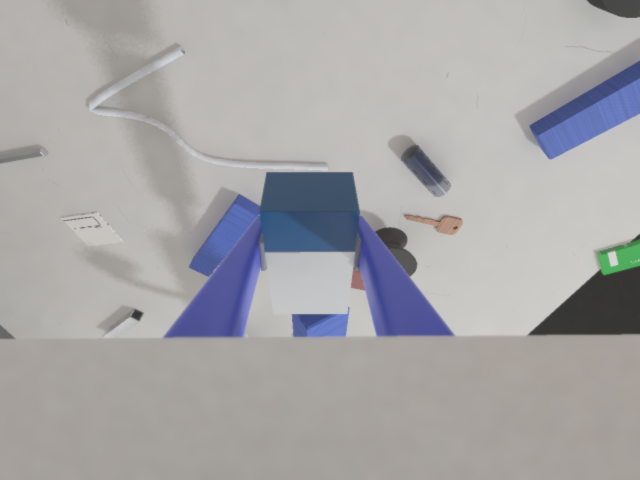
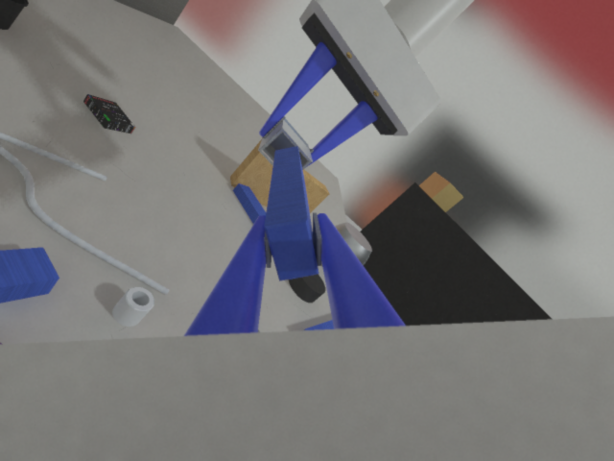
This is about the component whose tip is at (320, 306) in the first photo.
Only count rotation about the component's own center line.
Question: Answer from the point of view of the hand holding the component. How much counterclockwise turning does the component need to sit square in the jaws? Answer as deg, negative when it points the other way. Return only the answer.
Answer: -10
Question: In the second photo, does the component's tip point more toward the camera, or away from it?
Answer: away
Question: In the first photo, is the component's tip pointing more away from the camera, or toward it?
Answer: toward
